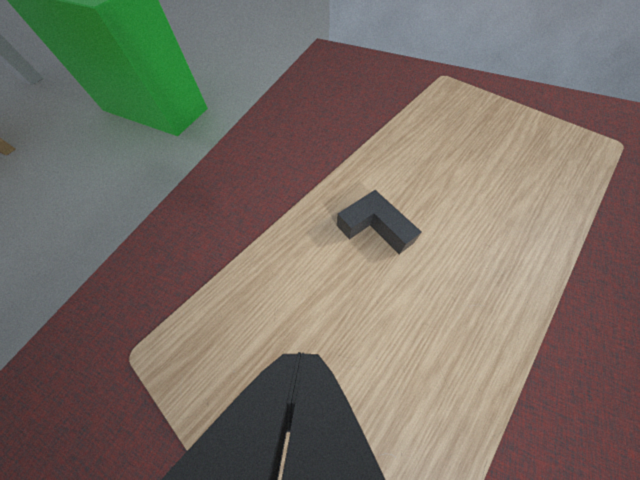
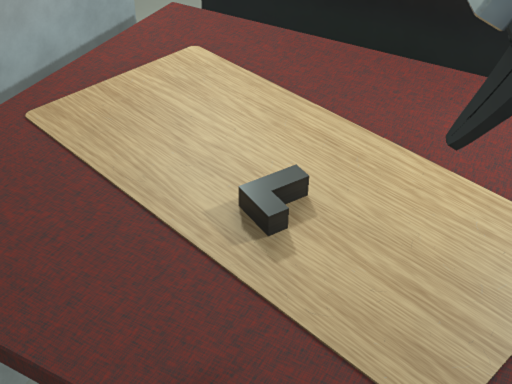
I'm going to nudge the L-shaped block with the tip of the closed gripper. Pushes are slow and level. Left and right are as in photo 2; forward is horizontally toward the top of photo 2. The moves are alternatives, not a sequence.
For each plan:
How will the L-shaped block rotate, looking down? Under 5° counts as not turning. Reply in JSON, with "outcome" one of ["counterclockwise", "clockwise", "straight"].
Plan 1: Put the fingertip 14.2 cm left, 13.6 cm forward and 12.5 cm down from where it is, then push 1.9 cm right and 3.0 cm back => {"outcome": "clockwise"}
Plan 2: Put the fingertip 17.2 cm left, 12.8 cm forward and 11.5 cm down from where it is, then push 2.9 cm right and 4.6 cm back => {"outcome": "straight"}
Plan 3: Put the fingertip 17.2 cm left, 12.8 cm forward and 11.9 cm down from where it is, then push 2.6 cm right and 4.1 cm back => {"outcome": "straight"}
